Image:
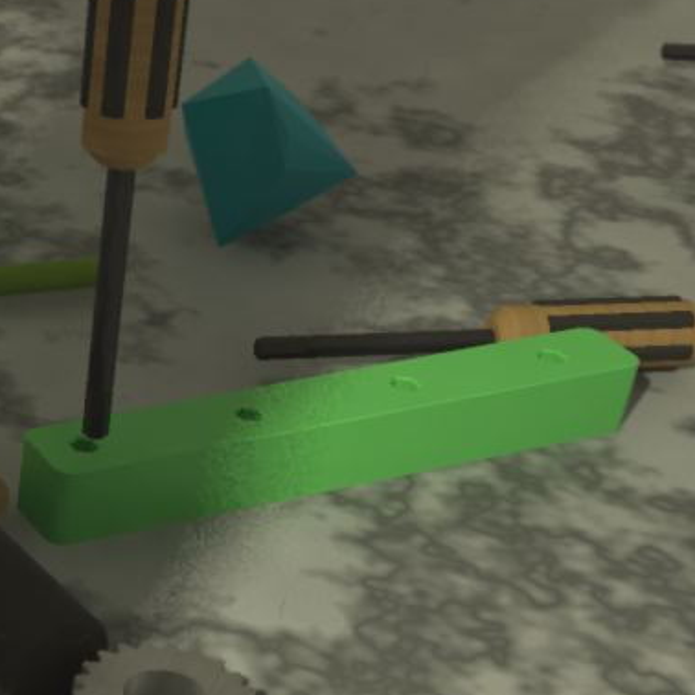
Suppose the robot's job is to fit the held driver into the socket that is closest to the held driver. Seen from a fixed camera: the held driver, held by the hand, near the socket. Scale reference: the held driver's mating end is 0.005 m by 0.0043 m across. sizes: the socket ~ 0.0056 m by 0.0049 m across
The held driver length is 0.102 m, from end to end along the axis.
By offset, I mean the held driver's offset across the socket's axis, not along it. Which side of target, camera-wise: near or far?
Near.
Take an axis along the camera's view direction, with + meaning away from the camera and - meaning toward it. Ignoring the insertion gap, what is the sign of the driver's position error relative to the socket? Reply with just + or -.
-
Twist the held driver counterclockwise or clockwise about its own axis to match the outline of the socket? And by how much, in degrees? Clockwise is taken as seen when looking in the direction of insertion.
Can't tell exactly from this view: probably between 6 degrees clockwise and 26 degrees counterclockwise. A closer look or another angle would help.
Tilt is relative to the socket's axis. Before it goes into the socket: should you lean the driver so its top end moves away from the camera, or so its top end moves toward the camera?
toward
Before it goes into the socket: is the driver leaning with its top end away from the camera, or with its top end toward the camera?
away
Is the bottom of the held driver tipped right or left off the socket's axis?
right
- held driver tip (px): (95, 434)
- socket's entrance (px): (84, 444)
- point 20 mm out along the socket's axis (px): (96, 351)
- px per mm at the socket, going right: 5.3
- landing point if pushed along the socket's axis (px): (92, 454)
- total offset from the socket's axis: 4 mm
